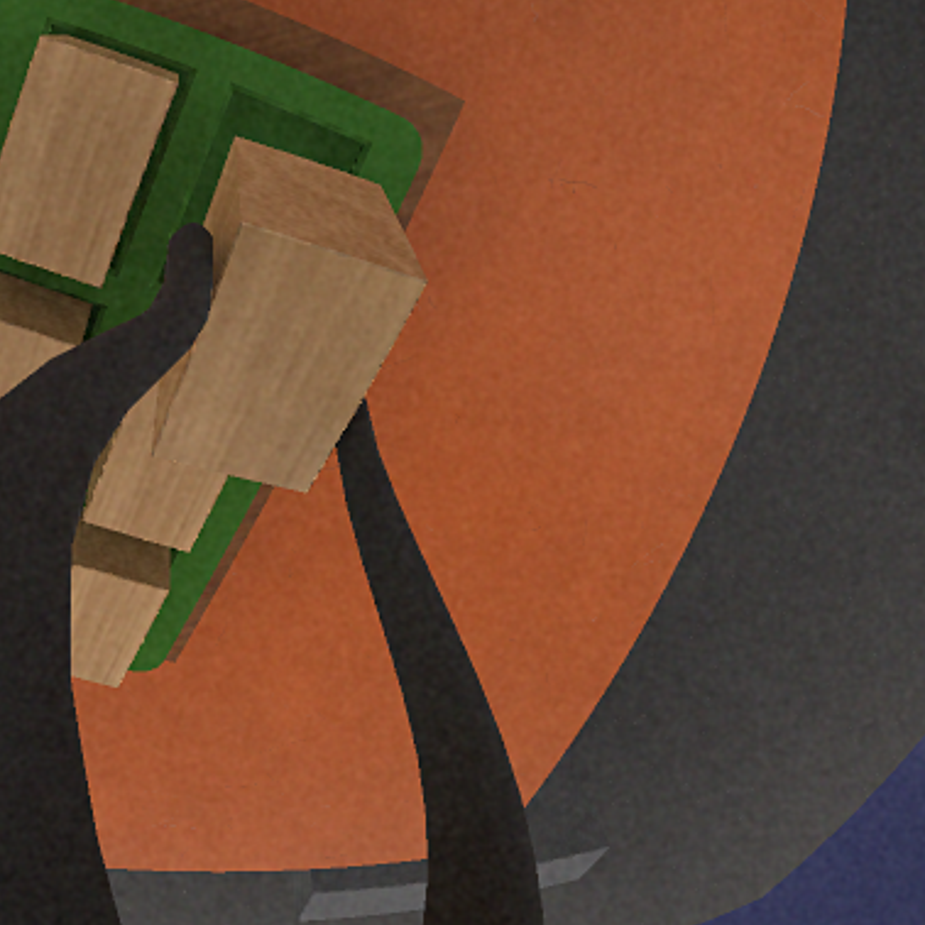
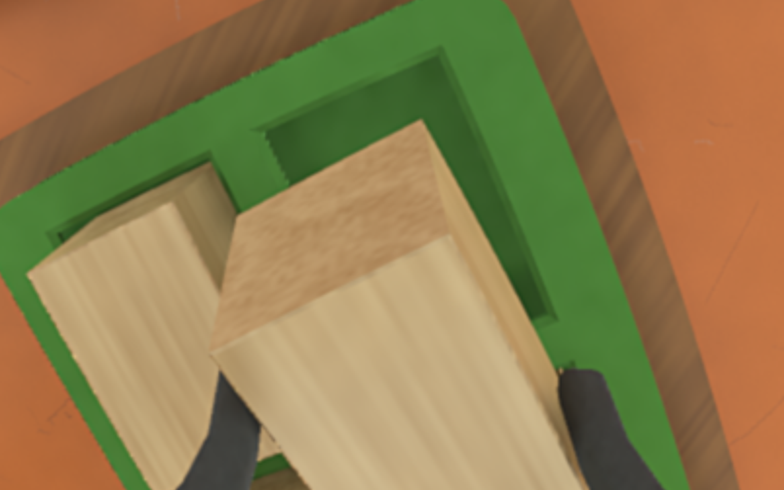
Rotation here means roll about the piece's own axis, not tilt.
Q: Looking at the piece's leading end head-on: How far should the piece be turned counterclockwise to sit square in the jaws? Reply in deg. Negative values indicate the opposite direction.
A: 31.0

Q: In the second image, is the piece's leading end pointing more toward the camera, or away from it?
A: Away

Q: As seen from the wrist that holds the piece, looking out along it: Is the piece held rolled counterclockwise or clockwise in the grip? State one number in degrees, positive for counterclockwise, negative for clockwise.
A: 31.0

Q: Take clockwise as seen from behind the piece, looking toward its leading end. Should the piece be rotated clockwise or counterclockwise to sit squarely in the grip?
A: Clockwise
